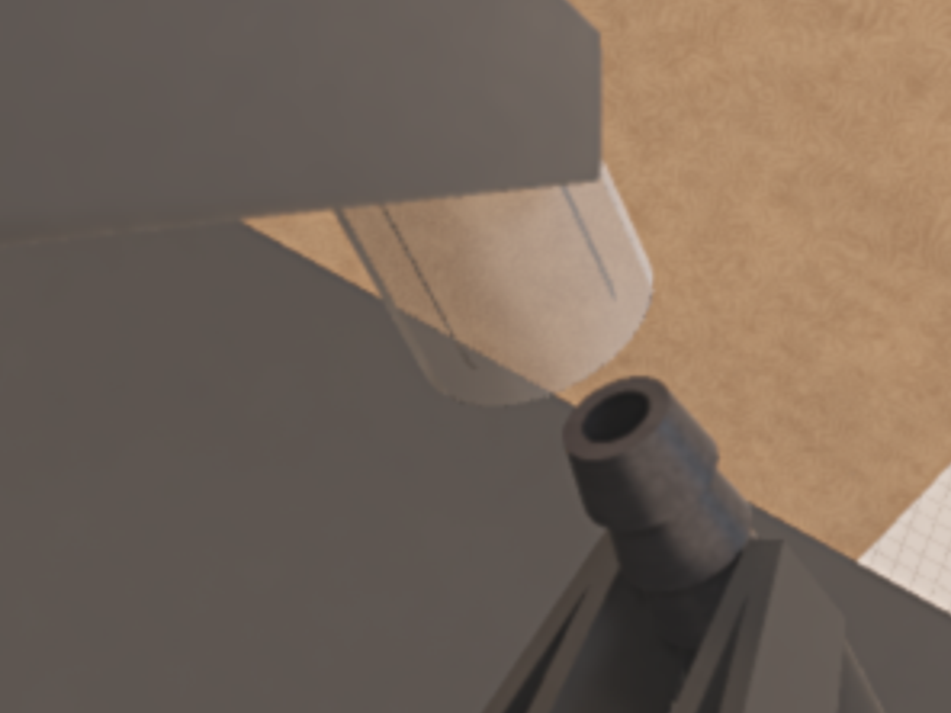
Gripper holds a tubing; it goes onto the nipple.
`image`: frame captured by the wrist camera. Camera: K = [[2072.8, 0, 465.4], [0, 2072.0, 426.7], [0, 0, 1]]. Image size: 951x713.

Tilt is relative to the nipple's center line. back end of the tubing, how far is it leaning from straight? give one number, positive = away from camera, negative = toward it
-5.3°

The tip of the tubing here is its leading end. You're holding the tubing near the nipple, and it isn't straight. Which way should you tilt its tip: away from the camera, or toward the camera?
toward

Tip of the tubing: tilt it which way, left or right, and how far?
2.6° to the right

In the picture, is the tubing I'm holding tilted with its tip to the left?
Yes

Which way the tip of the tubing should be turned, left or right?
It should be turned to the right.

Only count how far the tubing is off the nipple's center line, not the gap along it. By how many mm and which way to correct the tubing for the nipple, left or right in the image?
1.3 mm right

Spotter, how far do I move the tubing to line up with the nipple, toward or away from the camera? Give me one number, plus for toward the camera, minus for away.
-1.7 mm

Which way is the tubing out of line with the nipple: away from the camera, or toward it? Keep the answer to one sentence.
It is out of line toward the camera.

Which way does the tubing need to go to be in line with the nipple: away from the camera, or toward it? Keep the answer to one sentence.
It needs to go away from the camera.
